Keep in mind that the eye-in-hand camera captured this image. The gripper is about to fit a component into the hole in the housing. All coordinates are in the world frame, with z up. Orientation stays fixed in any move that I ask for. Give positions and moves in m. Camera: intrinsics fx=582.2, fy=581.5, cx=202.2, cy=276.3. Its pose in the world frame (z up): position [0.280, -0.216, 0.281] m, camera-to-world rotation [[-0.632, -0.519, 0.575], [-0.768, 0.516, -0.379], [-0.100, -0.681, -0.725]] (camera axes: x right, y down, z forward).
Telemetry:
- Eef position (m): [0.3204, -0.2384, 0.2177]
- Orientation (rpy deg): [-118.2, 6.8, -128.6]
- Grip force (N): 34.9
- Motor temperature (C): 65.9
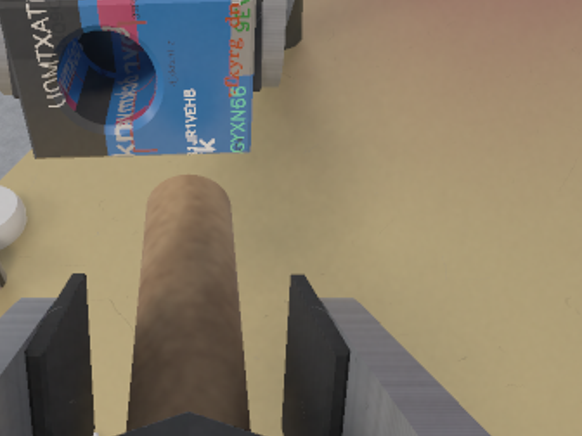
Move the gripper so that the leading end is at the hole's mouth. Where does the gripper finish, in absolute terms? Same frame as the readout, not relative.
[0.3448, -0.2408, 0.2317]
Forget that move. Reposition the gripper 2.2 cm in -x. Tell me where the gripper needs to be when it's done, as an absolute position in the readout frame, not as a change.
[0.2984, -0.2384, 0.2177]
